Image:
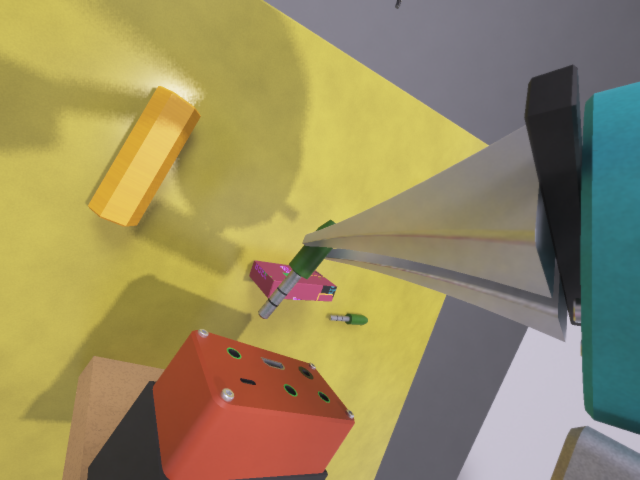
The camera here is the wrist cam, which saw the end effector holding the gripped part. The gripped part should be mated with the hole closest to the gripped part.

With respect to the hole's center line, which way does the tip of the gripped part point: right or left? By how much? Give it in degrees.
Left, 4 degrees
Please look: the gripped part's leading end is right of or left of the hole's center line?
Right
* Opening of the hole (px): (234, 353)
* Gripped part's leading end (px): (261, 316)
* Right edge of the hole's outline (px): (239, 357)
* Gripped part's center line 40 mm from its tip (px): (310, 256)
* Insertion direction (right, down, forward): [-0.57, 0.82, -0.06]
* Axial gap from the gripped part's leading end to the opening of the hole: 23 mm
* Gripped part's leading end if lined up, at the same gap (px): (260, 315)
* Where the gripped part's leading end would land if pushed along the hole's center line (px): (235, 353)
